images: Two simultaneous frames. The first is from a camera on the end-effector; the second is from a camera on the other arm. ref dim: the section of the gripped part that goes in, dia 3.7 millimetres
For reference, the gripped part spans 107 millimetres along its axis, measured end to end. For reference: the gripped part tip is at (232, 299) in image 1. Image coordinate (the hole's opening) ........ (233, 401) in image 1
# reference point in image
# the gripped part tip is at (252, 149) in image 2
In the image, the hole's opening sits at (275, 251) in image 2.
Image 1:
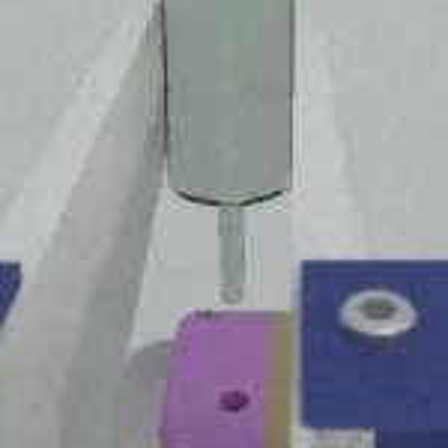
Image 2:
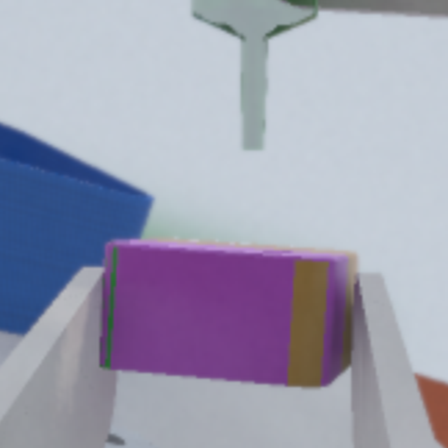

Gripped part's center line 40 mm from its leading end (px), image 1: (228, 15)
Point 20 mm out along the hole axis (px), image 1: (232, 270)
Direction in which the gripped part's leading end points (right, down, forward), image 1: [0.00, 0.97, 0.23]
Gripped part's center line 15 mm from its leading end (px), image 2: (254, 36)
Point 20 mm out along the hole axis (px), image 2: (285, 99)
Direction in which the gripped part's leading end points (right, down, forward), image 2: [-0.01, 1.00, -0.02]
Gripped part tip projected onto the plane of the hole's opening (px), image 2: (246, 249)
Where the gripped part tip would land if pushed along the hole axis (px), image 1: (233, 383)
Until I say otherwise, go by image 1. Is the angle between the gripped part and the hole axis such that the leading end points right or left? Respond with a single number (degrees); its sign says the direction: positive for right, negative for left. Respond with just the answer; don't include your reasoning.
0
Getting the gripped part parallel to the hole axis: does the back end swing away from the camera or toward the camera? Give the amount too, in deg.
Toward, 3 degrees
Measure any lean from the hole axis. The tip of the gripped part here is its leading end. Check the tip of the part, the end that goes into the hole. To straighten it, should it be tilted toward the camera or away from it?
Away from it
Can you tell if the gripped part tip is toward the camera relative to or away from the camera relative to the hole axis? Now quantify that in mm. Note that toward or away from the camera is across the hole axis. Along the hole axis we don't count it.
Away, 3.9 mm
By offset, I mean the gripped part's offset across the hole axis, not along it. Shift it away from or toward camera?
Toward
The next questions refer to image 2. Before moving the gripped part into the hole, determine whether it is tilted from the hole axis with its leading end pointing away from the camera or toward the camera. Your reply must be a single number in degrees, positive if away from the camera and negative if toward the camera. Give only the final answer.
0
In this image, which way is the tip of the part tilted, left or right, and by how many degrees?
Right, 3 degrees
